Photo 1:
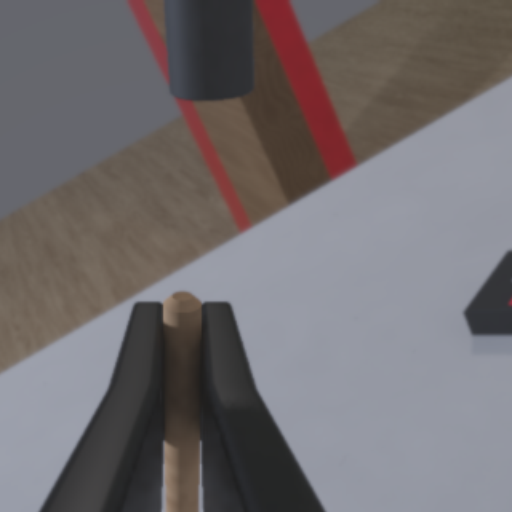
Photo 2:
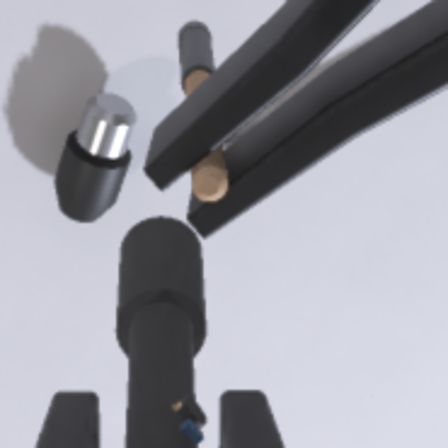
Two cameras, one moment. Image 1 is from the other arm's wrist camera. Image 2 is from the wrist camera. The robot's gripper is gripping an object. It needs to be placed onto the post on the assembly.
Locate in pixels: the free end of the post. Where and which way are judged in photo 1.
(182, 295)
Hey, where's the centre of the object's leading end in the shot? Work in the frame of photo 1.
(212, 91)
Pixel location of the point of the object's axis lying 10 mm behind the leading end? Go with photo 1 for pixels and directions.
(208, 13)
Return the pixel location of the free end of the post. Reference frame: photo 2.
(209, 186)
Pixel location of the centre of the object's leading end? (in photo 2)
(161, 254)
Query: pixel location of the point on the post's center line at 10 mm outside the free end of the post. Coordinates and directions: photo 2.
(211, 206)
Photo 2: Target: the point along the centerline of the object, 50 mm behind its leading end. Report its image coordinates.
(161, 437)
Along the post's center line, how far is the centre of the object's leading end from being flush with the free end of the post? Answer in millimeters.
28 mm
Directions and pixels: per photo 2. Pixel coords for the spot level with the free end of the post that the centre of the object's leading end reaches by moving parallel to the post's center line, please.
(160, 194)
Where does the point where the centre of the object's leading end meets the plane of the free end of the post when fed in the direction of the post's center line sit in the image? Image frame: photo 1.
(209, 275)
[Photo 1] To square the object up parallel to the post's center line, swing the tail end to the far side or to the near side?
Near side
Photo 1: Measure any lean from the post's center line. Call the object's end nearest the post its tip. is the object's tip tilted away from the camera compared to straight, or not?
no
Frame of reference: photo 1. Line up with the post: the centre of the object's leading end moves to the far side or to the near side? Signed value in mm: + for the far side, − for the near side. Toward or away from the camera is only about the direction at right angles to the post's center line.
-7
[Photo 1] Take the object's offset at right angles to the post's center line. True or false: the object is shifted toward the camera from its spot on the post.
False
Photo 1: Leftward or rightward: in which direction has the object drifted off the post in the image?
Rightward
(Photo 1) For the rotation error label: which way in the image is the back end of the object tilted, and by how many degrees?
Left, 3°
